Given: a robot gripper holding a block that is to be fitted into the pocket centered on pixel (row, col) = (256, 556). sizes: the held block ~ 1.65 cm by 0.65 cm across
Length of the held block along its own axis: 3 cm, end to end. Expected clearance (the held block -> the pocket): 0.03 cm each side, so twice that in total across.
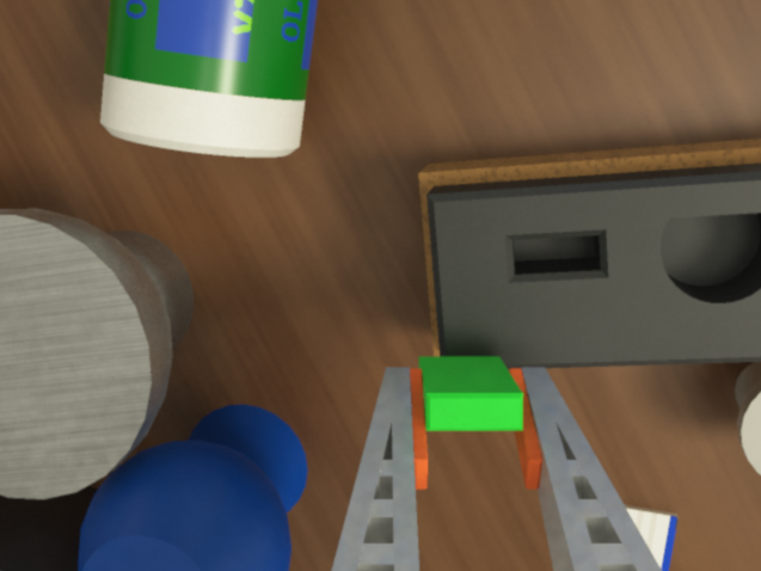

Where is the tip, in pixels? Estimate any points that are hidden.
(458, 371)
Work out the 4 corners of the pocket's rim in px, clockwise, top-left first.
(512, 241), (599, 236), (601, 271), (514, 276)
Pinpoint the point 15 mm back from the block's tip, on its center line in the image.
(466, 390)
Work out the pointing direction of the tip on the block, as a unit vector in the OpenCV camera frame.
[0.00, -0.05, 1.00]
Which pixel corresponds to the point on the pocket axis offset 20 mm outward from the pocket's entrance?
(561, 279)
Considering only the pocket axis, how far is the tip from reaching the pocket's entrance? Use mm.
Unclear from nearly end-on: probably 0 to 6 mm. A side view would help.
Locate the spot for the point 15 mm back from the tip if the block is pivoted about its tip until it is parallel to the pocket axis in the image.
(452, 398)
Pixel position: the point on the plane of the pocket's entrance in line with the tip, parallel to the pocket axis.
(459, 367)
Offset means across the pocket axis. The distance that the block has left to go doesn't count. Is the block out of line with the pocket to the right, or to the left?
left
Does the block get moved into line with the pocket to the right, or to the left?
right
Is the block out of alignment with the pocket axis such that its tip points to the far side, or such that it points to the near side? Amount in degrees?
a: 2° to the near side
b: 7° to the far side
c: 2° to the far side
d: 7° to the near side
b
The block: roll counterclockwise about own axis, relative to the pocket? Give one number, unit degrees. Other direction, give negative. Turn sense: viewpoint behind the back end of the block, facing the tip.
-5
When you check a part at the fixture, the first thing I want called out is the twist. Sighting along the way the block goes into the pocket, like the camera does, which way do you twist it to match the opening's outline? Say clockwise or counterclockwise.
counterclockwise
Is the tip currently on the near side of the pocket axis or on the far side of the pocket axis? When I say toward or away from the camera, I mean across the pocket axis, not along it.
far side
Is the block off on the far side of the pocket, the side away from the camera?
Yes
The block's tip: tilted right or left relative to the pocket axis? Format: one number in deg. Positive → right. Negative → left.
-9
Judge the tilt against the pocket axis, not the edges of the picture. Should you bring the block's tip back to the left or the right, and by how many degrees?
The right, 9°
